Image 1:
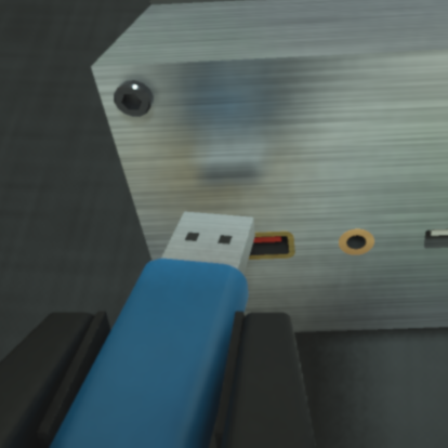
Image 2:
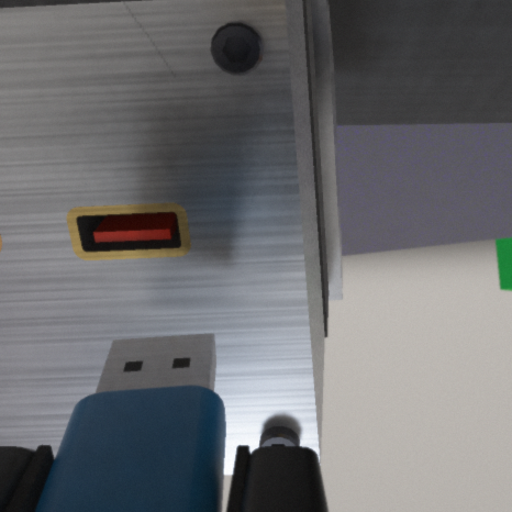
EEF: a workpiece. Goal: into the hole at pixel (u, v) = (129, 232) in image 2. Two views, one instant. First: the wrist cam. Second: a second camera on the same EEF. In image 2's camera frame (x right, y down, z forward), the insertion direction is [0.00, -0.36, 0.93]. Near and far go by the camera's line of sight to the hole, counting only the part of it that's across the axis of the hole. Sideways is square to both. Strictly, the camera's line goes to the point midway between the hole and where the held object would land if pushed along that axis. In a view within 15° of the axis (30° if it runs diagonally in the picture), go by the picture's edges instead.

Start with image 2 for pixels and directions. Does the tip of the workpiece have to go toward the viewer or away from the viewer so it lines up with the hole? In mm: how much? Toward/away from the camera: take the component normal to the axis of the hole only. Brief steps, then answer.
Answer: Image 2: tip at (165, 350), hole at (129, 232)
Image 1: tip at (219, 223), hole at (256, 246)
Let g be the gap along the axis, d the offset away from image 2's camera, and s the offset to the right in image 2
s ≈ 10.5 mm
In image 2 it looks 9.8 mm out along the axis: 0.52 g + 0.85 d - 0.1 s = 9.8
In image 1 it looks -3.2 mm out along the axis: 0.72 g - 0.64 d - 0.25 s = -3.2
Solving: g = 6.8 mm, d = 8.6 mm
So: toward, 8.6 mm
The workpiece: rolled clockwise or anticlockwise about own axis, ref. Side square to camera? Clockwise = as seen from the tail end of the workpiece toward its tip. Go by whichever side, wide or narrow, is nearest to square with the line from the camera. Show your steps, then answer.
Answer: Across its tip, its midline runs from (114, 354) to (215, 347)
Square to the camera, that would run from (114, 343) to (214, 358)
So it's rolled about 15° anticlockwise
So: anticlockwise
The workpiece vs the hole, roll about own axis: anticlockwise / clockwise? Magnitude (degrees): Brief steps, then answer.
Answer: Across its tip, its midline runs from (114, 354) to (215, 347)
Matched to the hole, that would run from (115, 356) to (215, 345)
So it's rolled about 3° clockwise
So: clockwise, 3°
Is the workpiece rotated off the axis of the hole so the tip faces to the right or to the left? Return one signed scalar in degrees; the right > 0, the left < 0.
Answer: -6
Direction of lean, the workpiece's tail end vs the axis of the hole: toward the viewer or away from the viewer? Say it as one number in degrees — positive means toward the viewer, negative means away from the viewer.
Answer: 4
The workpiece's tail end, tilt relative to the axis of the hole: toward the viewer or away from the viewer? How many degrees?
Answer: toward, 4°
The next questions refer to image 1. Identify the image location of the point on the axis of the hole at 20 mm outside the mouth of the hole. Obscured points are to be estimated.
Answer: (246, 339)
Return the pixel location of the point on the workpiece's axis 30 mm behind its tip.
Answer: (148, 407)
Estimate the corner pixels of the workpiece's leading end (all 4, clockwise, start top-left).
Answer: (183, 210), (253, 216), (255, 235), (187, 230)
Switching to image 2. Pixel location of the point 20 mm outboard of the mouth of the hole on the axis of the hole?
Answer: (67, 324)
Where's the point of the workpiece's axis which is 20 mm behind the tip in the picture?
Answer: (139, 480)
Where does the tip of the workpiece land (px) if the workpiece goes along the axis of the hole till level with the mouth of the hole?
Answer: (178, 318)
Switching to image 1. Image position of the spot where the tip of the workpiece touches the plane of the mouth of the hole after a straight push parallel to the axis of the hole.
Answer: (225, 196)
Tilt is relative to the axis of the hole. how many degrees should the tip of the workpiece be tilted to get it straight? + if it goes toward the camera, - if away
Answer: -2°
